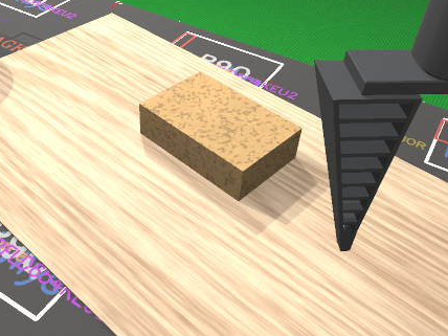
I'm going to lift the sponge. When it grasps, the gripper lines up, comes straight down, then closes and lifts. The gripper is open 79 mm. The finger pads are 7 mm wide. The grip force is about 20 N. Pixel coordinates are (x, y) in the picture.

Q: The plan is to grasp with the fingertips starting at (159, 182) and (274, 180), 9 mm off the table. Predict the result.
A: It slips out as the fingers close.
